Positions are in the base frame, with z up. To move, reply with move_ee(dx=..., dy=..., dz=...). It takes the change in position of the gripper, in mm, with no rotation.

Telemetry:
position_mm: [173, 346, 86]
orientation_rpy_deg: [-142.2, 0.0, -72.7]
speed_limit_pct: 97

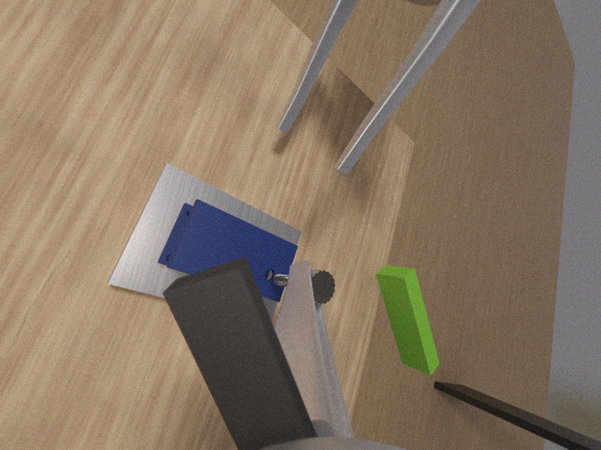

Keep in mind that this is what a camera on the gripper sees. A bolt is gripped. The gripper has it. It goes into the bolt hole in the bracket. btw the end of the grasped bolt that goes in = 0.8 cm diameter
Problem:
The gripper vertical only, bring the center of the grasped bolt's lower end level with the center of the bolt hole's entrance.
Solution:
move_ee(dx=0, dy=0, dz=-11)
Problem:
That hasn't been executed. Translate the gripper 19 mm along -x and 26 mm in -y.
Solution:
move_ee(dx=-19, dy=-26, dz=0)
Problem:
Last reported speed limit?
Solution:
97%
